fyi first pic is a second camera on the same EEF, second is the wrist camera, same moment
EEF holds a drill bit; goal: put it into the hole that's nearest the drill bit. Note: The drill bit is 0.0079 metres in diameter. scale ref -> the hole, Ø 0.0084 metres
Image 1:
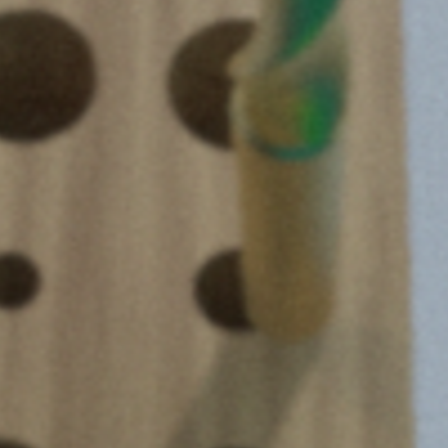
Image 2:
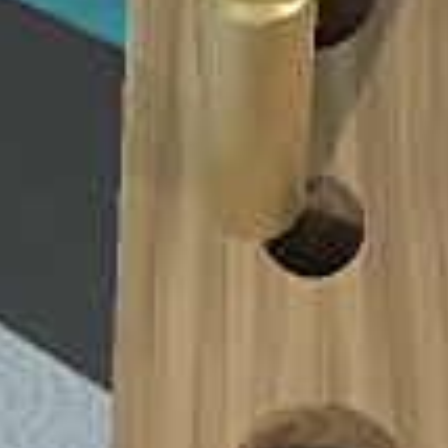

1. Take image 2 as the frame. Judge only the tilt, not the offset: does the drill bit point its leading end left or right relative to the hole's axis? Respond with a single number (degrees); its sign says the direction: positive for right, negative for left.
-5
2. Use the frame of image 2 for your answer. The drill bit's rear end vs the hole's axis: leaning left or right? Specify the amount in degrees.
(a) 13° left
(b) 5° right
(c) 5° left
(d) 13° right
b
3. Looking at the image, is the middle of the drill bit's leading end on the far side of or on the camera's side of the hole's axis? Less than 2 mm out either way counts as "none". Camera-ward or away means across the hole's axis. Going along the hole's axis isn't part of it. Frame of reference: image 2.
Far side
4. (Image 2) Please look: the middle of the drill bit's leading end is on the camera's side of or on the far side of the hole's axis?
Far side
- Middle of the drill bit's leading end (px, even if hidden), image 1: x=290, y=302
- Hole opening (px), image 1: x=238, y=290
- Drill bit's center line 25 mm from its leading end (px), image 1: x=290, y=203
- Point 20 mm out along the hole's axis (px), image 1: x=252, y=213
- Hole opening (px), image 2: x=312, y=225
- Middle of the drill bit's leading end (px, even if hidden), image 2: x=254, y=194
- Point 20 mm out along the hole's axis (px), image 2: x=297, y=137
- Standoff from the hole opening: 2.5 mm
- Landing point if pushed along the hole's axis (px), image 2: x=257, y=204
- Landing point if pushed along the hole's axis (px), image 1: x=288, y=310
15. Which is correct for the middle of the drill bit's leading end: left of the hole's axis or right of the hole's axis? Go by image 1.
Right
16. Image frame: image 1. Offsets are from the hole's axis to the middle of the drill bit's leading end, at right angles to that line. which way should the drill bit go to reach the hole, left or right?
left
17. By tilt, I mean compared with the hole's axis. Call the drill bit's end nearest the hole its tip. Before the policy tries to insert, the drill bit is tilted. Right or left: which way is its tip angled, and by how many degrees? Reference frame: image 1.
Right, 4 degrees
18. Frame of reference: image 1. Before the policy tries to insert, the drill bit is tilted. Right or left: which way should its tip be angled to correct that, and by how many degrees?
Left, 4 degrees
